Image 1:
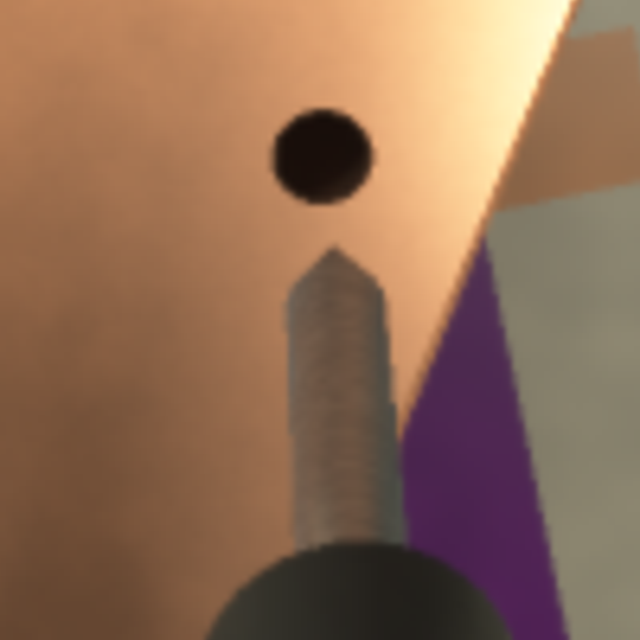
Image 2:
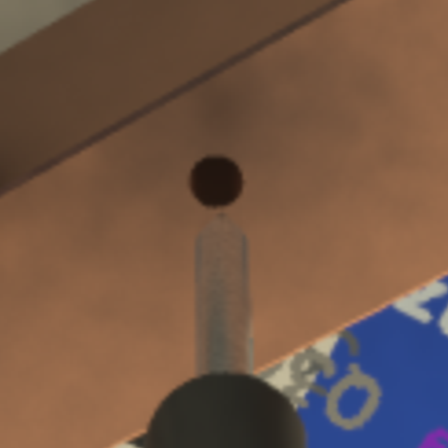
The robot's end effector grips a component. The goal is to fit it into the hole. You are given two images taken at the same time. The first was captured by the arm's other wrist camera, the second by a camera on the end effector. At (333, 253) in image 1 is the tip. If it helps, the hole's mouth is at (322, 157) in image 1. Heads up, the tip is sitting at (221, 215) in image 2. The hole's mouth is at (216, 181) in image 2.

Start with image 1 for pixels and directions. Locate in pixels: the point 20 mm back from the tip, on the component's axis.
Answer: (344, 442)
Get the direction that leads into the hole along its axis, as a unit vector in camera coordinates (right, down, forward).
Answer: [-0.03, -0.33, 0.94]
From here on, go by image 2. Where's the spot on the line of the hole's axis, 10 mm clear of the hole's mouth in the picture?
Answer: (214, 229)
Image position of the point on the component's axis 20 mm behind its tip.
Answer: (223, 319)
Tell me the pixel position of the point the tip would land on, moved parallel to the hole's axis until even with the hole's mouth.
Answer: (222, 171)
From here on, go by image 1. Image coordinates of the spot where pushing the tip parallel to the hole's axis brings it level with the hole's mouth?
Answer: (325, 179)
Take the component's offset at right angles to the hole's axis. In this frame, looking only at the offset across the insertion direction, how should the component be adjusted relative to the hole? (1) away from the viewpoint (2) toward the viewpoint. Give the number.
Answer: 2
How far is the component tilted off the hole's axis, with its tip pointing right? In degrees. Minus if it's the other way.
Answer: 1
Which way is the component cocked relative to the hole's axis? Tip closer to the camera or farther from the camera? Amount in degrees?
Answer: 1° closer
